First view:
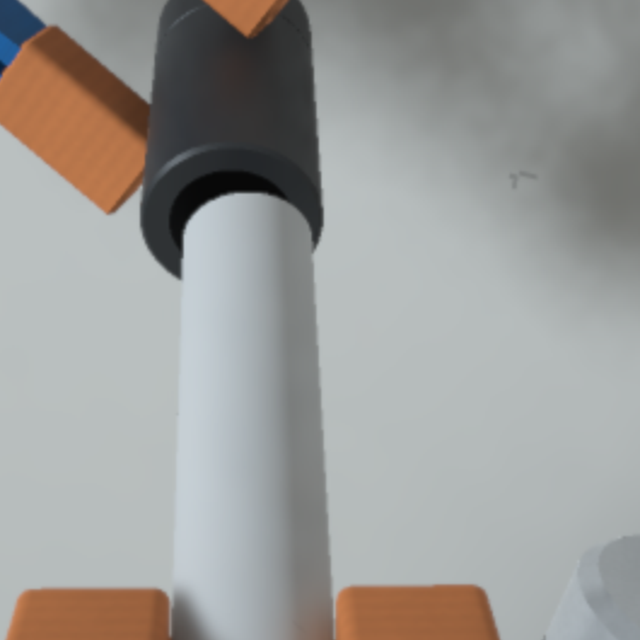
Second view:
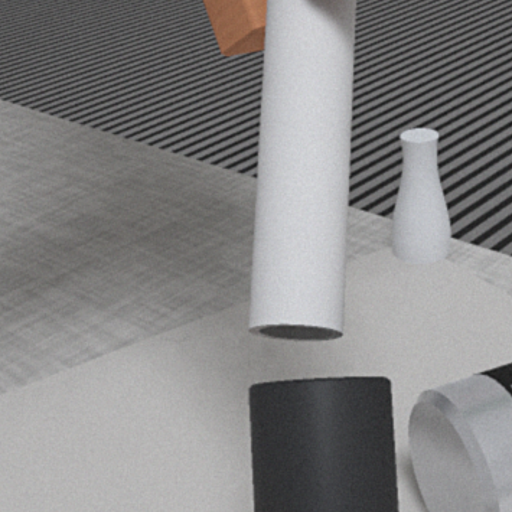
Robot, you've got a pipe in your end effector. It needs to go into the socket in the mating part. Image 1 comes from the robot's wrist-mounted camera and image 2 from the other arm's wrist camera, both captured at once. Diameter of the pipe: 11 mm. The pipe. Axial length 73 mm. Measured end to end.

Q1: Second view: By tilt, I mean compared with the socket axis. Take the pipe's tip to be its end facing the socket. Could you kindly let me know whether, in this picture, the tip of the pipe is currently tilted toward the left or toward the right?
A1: The tip is tilted toward the left.
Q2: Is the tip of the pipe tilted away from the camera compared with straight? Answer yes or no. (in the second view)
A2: no
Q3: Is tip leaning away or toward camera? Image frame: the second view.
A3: toward
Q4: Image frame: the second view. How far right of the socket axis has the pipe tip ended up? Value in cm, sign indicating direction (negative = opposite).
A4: -0.2
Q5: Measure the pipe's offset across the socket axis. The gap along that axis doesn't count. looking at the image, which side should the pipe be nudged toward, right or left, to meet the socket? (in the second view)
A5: right
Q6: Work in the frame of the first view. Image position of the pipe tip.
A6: (247, 241)
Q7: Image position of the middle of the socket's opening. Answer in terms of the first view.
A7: (231, 222)
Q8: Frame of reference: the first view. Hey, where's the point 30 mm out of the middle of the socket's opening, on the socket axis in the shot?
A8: (228, 451)
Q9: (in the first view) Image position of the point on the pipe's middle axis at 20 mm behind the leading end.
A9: (250, 416)
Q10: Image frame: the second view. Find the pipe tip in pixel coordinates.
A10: (295, 332)
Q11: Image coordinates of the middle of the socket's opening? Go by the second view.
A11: (319, 381)
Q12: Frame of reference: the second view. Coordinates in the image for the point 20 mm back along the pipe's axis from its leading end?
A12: (303, 168)
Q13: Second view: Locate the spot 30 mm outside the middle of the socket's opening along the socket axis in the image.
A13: (306, 129)
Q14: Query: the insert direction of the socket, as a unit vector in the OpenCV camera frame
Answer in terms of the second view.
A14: [0.06, 0.99, -0.11]
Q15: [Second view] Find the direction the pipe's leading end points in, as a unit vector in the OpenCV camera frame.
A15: [-0.04, 0.98, -0.18]
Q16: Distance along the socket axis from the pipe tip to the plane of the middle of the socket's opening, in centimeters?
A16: 0.6 cm
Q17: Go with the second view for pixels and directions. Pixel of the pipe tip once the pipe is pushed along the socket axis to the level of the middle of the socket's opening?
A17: (298, 382)
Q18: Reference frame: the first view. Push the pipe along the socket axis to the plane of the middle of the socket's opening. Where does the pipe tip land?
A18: (247, 204)
